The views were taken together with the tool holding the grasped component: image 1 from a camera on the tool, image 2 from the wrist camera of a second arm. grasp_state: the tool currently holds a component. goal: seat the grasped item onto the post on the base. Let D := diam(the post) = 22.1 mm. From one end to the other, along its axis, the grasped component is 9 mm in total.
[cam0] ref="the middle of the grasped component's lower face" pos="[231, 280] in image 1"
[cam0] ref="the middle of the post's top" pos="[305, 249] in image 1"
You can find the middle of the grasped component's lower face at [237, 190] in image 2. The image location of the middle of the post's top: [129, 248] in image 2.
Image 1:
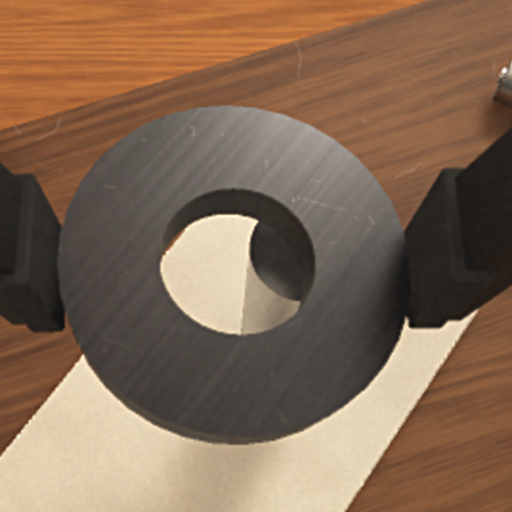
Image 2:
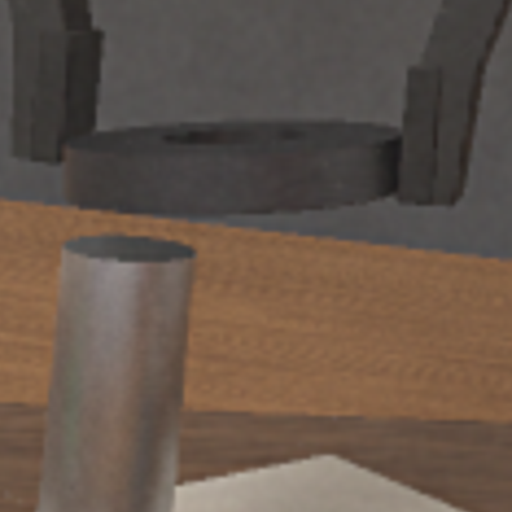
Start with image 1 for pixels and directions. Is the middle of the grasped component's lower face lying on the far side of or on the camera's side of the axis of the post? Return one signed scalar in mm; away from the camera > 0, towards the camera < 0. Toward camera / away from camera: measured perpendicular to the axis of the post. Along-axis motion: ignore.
-13.1
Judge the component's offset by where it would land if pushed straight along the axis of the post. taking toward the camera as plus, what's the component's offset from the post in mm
+13.1 mm
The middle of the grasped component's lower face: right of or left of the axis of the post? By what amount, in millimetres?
Left, 12.5 mm
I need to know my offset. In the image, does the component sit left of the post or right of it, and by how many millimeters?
Left of it, 12.5 mm
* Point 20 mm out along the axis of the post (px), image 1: [321, 196]
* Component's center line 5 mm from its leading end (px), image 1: [235, 269]
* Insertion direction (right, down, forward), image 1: [0.02, 0.28, 0.96]
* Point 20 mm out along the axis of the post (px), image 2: [140, 127]
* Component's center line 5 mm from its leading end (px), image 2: [236, 161]
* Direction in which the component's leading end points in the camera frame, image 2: [0.02, 1.00, -0.07]
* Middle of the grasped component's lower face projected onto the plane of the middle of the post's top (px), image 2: [232, 247]
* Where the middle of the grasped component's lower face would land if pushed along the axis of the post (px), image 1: [230, 299]
